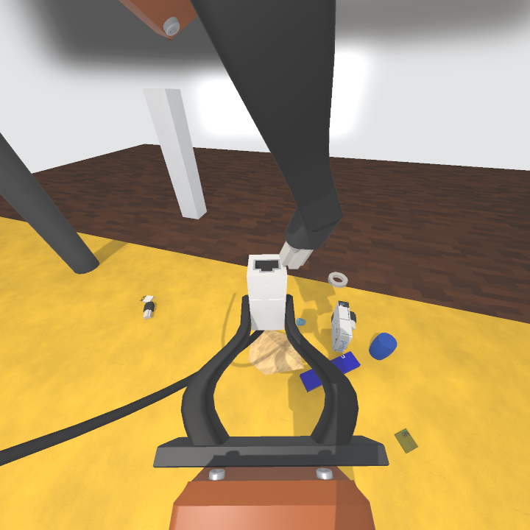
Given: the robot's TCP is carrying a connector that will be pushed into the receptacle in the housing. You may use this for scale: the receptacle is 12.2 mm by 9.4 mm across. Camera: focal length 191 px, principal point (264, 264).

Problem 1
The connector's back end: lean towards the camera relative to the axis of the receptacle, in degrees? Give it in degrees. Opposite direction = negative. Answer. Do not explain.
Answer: 15
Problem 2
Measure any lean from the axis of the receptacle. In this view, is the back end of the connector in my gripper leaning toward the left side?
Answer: No
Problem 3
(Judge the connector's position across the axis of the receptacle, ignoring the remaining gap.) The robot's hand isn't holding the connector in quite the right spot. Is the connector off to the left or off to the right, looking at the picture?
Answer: It's off to the right.
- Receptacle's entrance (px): (266, 264)
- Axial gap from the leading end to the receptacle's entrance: 0.0023 m
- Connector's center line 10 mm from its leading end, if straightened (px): (291, 243)
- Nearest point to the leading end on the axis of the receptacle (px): (266, 260)
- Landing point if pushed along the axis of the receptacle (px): (290, 264)
